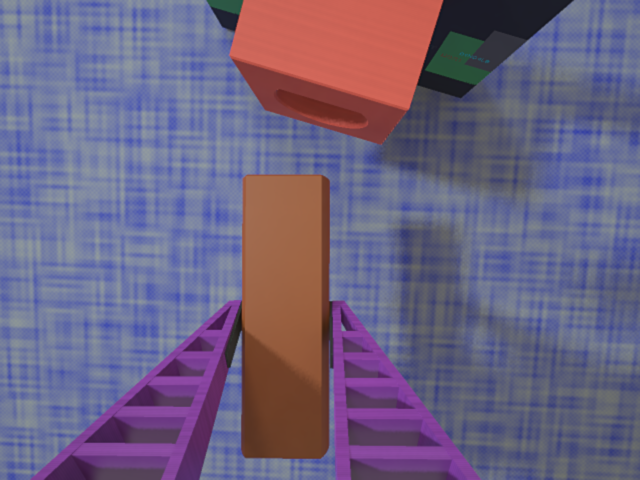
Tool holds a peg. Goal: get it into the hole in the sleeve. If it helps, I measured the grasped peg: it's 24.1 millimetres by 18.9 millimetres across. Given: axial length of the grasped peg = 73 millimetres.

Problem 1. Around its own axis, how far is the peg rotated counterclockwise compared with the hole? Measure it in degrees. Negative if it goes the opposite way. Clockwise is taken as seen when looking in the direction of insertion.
0
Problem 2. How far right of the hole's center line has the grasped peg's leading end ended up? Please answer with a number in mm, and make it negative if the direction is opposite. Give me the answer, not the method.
-3.8
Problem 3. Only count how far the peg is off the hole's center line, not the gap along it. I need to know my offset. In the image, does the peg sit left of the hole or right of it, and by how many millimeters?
Left of it, 3.8 mm
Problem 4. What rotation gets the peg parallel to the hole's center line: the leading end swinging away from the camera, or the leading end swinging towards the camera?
Towards
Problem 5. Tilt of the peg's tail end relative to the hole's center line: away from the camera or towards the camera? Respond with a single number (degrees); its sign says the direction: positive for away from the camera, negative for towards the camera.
-8
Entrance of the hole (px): (321, 110)
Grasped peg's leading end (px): (286, 179)
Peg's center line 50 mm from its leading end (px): (286, 359)
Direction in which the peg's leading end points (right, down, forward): [0.00, -1.00, 0.02]
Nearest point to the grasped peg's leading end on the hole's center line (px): (299, 183)
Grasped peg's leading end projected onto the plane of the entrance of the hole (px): (307, 106)
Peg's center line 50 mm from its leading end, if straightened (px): (238, 345)
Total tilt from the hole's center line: 18 deg
